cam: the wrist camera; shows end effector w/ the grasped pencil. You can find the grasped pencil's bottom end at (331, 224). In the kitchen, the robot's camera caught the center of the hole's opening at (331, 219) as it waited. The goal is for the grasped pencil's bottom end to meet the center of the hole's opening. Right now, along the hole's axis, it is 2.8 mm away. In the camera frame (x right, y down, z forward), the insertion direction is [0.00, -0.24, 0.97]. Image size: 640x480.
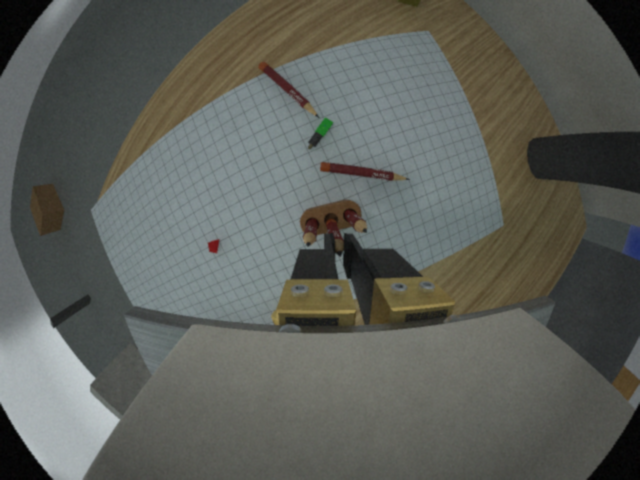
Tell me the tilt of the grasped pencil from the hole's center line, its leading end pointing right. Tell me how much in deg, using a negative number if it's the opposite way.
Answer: 0.0

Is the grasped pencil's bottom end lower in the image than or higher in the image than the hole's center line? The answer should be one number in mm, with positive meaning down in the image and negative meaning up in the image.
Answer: 4.1

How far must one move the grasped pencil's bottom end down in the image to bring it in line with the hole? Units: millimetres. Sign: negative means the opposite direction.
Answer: -4.1
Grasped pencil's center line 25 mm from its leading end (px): (332, 229)
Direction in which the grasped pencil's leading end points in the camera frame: [0.00, -0.24, 0.97]
